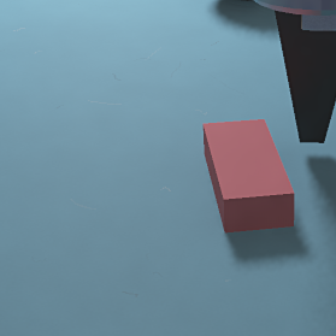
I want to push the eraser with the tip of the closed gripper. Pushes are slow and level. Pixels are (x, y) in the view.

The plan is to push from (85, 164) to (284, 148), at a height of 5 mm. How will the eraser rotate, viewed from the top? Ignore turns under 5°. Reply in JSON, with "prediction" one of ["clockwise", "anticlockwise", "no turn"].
{"prediction": "clockwise"}
